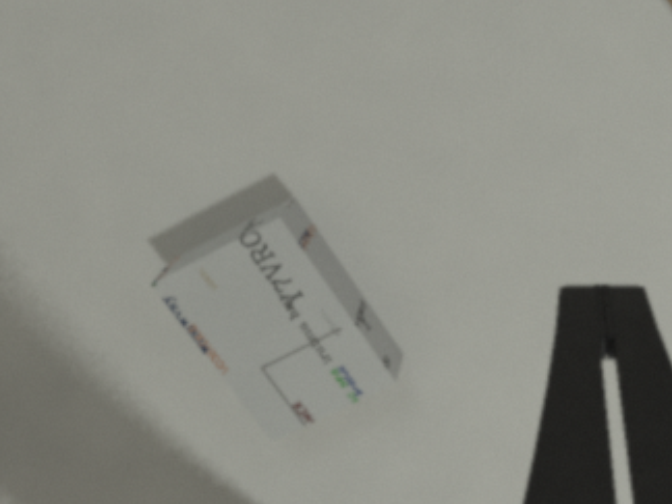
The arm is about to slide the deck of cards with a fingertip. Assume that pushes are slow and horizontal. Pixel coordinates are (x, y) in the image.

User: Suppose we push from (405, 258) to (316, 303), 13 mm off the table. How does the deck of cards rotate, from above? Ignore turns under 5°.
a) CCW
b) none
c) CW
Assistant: b
